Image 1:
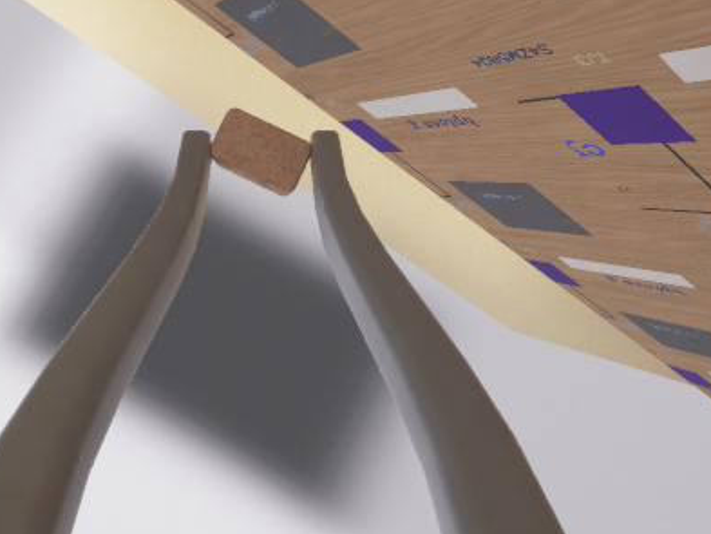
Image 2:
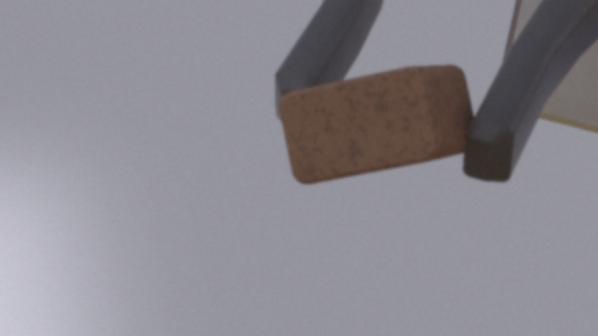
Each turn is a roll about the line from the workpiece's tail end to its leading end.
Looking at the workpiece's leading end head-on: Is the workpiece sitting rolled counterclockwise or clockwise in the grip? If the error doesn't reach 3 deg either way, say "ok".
counterclockwise

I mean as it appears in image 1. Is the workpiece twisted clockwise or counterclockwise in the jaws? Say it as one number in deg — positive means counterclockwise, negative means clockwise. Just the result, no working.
-25

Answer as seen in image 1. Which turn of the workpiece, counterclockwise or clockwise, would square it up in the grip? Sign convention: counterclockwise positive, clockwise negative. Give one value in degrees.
+25

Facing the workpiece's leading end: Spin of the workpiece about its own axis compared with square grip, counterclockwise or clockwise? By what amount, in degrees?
counterclockwise, 25 deg
